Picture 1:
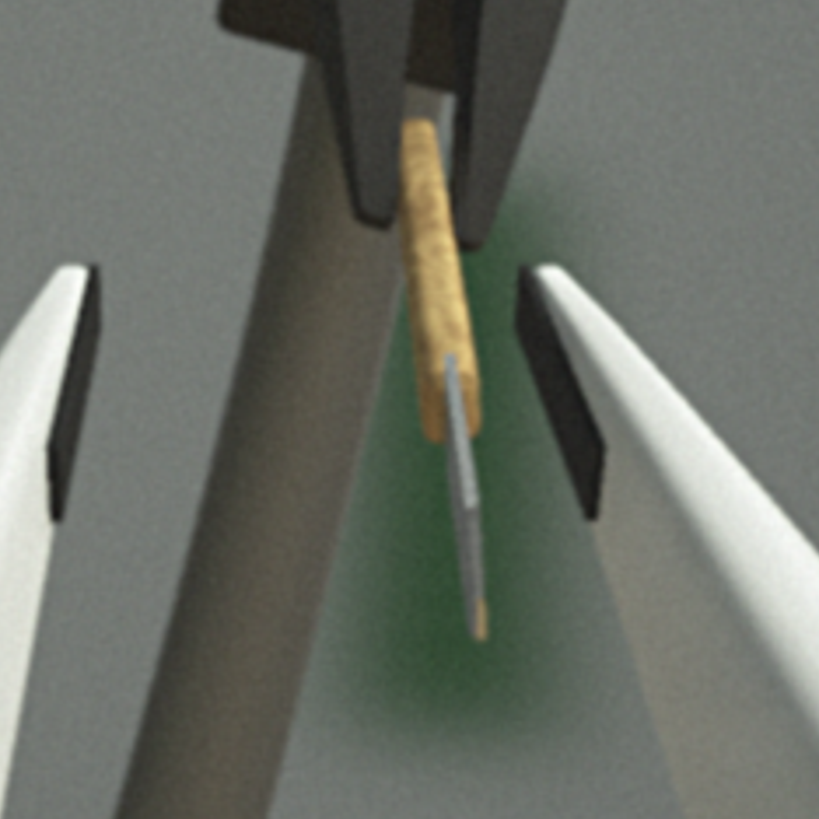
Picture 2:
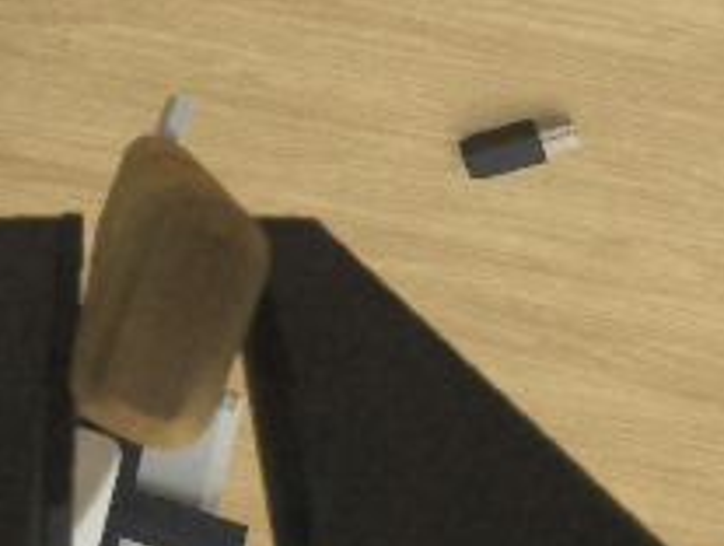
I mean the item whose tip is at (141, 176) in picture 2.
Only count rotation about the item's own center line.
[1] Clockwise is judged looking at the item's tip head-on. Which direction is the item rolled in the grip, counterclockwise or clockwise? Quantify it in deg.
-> 22° counterclockwise
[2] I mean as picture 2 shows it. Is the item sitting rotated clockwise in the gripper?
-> Yes
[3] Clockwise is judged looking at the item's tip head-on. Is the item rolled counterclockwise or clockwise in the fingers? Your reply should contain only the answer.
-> Counterclockwise
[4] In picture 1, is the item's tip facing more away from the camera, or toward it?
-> Toward
